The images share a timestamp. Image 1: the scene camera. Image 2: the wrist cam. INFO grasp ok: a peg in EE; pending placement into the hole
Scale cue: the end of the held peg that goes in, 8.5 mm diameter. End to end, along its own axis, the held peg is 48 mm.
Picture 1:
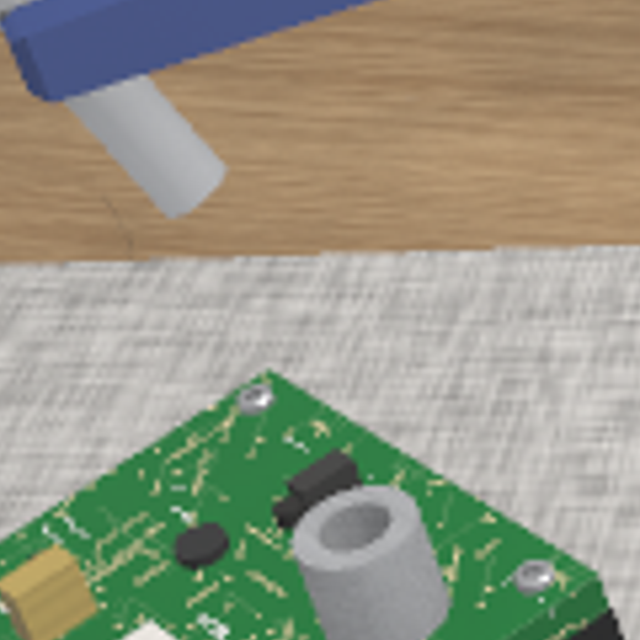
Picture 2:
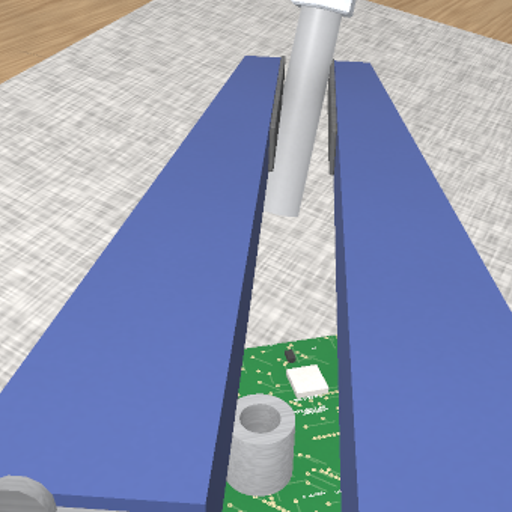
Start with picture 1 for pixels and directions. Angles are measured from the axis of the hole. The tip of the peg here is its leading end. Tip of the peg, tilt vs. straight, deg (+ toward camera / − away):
9°
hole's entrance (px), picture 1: (354, 527)
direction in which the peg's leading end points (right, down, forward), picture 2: [-0.21, 0.98, -0.02]
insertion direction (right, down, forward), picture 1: [0.25, 0.82, 0.51]
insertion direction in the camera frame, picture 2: [-0.05, 0.95, 0.31]
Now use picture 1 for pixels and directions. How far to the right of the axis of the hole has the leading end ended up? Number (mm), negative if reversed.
-3.5
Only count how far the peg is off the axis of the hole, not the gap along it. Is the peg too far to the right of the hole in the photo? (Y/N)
N
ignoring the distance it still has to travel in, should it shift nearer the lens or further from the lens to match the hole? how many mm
nearer the lens, 1.4 mm
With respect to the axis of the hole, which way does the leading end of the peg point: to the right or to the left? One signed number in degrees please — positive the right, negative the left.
20
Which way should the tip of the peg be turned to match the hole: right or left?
Left
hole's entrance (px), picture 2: (260, 418)
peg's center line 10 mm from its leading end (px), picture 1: (137, 125)
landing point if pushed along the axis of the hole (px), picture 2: (268, 407)
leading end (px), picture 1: (195, 190)
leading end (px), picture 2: (277, 211)
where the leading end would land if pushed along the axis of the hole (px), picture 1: (323, 531)
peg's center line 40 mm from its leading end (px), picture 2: (320, 17)
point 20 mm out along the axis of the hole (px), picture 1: (303, 390)
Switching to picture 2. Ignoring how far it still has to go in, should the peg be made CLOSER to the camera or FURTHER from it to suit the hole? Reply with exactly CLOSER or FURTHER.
CLOSER
